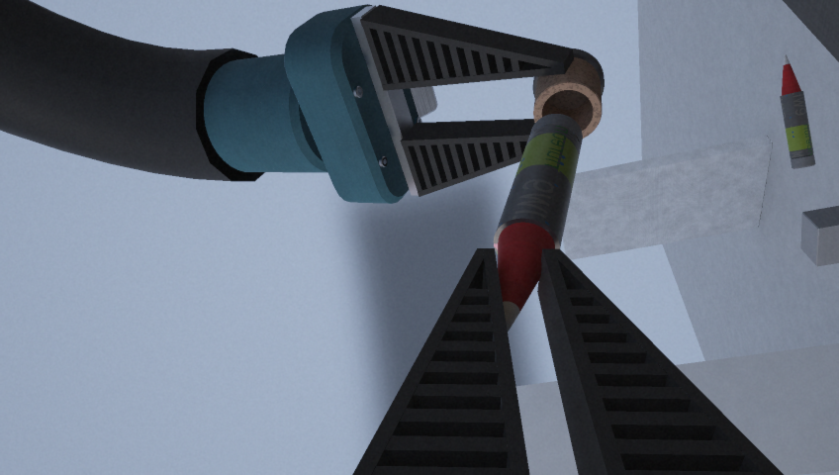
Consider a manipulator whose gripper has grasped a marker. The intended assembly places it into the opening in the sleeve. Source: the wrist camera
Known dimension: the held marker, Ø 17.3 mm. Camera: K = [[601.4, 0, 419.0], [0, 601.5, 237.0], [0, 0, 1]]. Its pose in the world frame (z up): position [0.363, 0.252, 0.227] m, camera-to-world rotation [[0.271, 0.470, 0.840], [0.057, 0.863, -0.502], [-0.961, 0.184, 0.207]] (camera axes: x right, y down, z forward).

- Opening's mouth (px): (567, 113)
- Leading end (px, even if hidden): (556, 135)
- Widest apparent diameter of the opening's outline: 52 px
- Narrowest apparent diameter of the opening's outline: 45 px
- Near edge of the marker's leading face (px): (557, 115)
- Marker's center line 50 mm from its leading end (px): (533, 218)
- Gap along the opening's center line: 21.2 mm
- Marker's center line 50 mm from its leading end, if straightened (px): (551, 223)
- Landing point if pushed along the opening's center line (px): (558, 107)
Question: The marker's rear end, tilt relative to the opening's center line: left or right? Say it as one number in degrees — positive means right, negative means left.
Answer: -6
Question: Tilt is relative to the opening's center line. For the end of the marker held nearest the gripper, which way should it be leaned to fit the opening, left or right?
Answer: right
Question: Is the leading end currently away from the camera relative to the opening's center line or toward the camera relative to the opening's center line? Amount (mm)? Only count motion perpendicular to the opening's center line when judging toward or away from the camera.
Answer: Toward, 2.2 mm
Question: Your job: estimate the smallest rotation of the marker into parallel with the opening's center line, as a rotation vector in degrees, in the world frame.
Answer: [-5, -2, -2]
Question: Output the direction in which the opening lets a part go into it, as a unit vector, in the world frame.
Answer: [0.41, -0.90, -0.15]
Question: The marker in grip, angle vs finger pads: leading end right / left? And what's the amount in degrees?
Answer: Right, 16°
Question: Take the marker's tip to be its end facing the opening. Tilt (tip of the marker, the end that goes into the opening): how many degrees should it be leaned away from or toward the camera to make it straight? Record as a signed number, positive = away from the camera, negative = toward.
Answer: -2°
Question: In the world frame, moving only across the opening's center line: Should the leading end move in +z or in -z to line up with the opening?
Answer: -z
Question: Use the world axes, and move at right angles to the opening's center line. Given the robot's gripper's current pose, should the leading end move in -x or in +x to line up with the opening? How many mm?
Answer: +x, 2.3 mm
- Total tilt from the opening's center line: 6°
